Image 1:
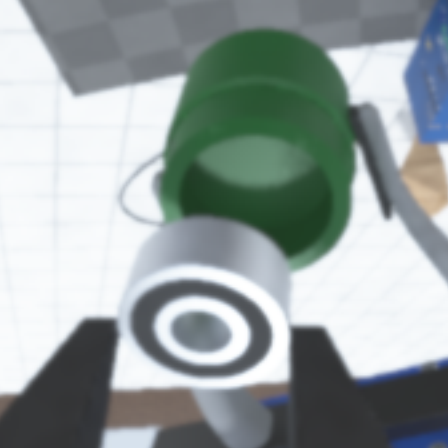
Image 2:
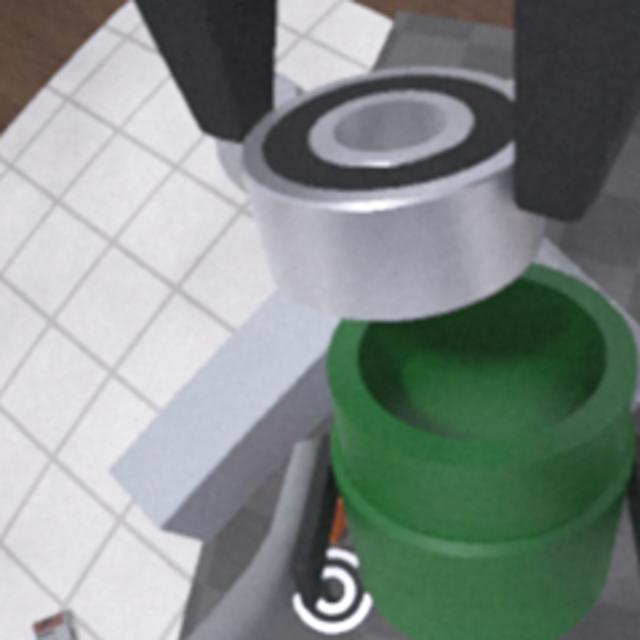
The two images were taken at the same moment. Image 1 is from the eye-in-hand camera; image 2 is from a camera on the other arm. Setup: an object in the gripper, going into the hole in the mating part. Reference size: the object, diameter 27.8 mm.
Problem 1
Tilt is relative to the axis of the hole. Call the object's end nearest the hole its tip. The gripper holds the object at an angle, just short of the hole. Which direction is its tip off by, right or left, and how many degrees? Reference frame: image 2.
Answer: Right, 3 degrees

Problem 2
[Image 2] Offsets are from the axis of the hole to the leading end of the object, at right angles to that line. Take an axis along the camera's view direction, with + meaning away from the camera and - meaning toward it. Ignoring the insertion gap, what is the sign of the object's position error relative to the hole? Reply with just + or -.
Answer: -

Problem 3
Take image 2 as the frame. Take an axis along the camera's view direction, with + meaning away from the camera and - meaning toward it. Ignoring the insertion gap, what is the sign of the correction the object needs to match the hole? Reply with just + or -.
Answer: +

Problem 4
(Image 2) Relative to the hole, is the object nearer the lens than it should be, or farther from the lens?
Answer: Nearer

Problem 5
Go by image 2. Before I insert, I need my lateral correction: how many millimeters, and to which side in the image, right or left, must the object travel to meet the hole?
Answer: 7.8 mm, right

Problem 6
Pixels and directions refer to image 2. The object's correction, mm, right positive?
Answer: 7.8 mm
